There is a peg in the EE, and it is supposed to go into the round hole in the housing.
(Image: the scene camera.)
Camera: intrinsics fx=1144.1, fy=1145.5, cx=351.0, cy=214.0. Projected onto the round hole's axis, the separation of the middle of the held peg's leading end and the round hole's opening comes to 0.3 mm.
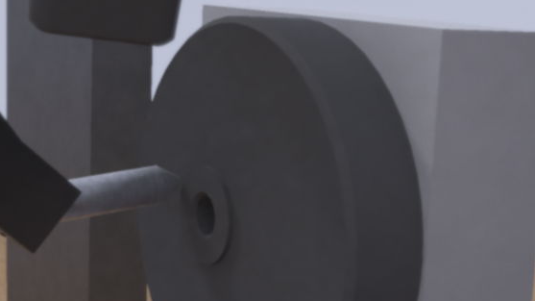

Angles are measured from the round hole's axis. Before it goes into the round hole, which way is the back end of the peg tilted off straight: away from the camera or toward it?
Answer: The back end is tilted 1.8° away from the camera.

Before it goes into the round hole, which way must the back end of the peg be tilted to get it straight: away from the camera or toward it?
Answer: The back end must be tilted 1.8° toward the camera.

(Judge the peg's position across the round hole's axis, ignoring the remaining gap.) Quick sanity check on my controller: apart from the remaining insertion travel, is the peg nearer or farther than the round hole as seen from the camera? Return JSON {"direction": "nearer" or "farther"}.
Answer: {"direction": "farther"}

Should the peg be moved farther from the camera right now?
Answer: No

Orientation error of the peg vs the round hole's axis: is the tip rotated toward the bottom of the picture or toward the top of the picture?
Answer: up

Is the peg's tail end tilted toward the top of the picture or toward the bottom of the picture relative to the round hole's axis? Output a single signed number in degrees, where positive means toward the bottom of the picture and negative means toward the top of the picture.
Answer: 5.7
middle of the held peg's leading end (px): [178, 181]
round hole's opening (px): [203, 215]
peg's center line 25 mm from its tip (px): [92, 195]
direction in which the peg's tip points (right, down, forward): [0.81, -0.17, 0.56]
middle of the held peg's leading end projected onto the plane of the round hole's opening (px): [179, 181]
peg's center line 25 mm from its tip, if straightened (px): [92, 186]
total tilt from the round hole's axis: 6.0°
